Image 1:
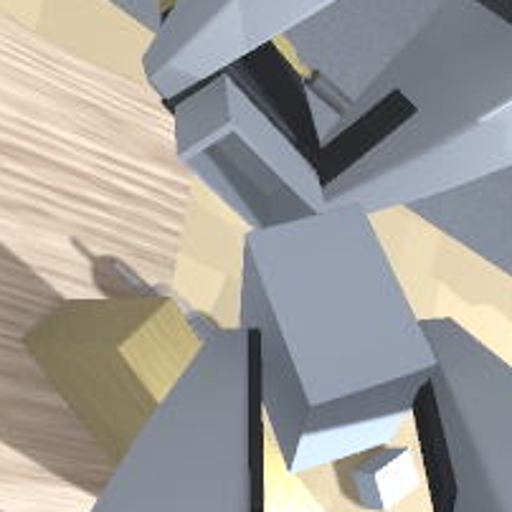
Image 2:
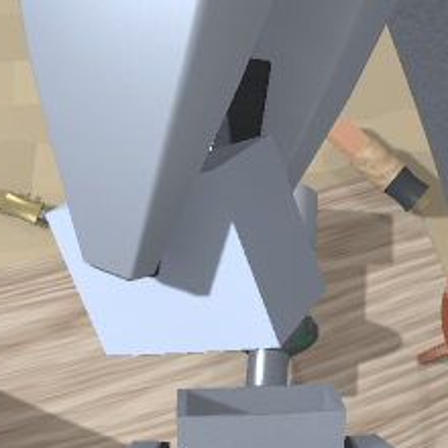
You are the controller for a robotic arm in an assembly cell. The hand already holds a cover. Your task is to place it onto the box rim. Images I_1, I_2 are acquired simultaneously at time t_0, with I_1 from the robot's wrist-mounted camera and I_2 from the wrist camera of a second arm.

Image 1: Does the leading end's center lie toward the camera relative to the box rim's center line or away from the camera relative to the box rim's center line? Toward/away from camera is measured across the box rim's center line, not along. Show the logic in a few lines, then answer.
Image 1: leading end at (293, 274), box rim at (255, 190)
Image 2: leading end at (213, 327), box rim at (259, 400)
Let g be the gap along the axis, d the offset away from image 1's camera, and s the offset to the right in image 1
s ≈ 3.2 mm
In image 1 it looks 12.5 mm out along the axis: 0.65 g + 0.76 d - 0.02 s = 12.5
In image 2 it looks -6.8 mm across the axis (right is positive): -0.93 d - 0.37 s = -6.8
Solving: g = 12.3 mm, d = 6.0 mm
=> away
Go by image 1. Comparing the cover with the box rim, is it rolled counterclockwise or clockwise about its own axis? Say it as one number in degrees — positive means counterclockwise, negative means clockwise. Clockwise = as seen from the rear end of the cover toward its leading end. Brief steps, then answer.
Across its leading end, its midline runs from (240, 288) to (345, 259)
Matched to the box rim, that would run from (249, 299) to (339, 246)
So it's rolled about 35° clockwise
=> -35
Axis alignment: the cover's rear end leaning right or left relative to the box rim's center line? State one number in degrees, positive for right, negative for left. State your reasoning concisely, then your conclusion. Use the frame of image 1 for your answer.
Leading end at (293, 274)
20 mm back along its center line: (345, 400)
If it were straight, that would be at (316, 387)
The difference has a component of 27.7 px right
At about 8.03 px/mm, that's 27.7 / 8.03 = 3.4 mm
Its rear end leans asin(3.4 / 20) = 10° that way, so its leading end points left
=> +10
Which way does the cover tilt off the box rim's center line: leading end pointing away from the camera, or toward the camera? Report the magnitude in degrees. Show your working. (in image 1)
If it were straight, the cover would be seen about 47° from end-on
It's seen about 65° from end-on
Its rear end leans 65 - 47 = 18° away from the camera, so its leading end points toward the camera
=> toward, 18°
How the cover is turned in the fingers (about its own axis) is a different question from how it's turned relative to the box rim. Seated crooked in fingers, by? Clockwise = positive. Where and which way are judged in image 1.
+4°
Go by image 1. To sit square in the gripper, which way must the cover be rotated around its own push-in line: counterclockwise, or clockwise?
It must be rotated counterclockwise, by 4 degrees.
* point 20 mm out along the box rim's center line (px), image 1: (272, 290)
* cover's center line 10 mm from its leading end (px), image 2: (189, 265)
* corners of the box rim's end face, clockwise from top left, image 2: (177, 388), (333, 382), (346, 410), (176, 417)
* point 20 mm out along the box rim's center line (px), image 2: (261, 275)
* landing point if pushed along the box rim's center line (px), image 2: (214, 401)
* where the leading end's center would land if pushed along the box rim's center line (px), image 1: (282, 216)
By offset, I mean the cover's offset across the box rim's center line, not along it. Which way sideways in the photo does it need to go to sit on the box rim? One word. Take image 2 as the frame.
right
